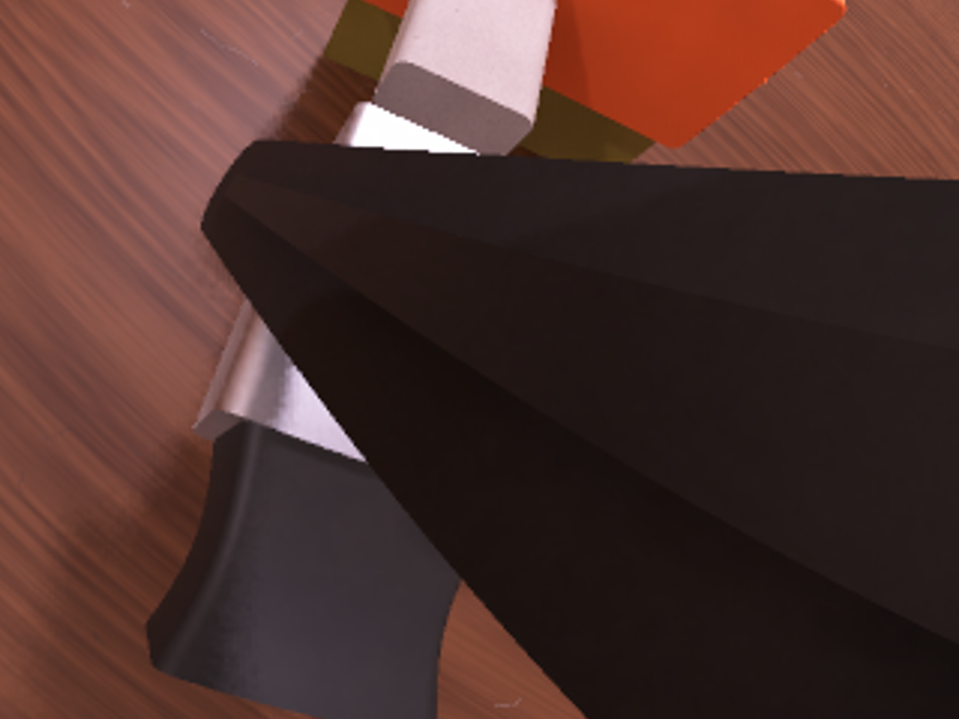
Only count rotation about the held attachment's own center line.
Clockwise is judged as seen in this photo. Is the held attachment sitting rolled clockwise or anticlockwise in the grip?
anticlockwise
